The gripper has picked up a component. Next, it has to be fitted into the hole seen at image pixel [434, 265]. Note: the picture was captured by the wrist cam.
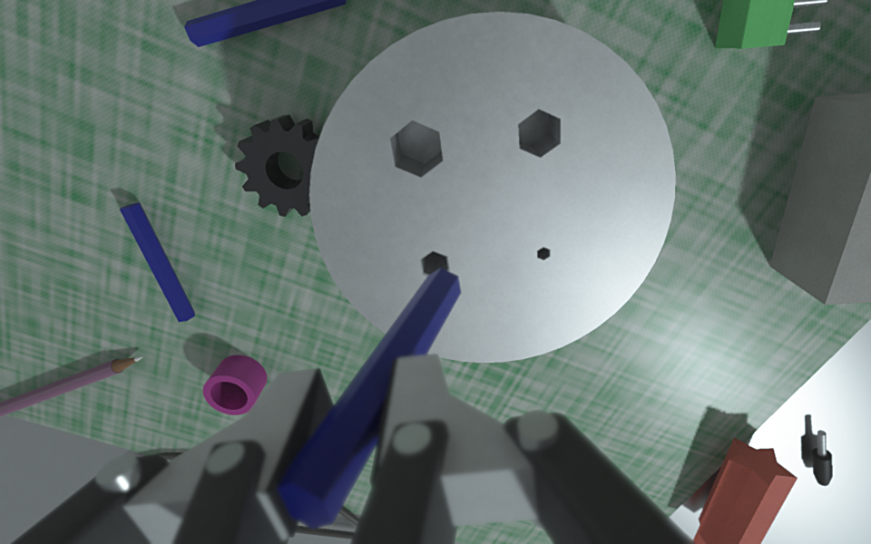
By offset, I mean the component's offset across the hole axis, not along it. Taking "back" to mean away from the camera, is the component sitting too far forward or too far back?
too far forward
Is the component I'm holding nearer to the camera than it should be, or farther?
It's nearer than it should be.
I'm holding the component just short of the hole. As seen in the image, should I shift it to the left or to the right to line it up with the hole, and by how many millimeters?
To the left, 3.1 mm
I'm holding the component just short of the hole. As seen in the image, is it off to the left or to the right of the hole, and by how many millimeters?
To the right, 3.1 mm
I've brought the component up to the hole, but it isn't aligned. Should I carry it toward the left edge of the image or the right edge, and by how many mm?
The left edge, 3.1 mm
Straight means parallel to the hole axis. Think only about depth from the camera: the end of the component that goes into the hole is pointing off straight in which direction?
Toward the camera
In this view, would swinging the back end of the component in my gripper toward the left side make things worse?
Yes
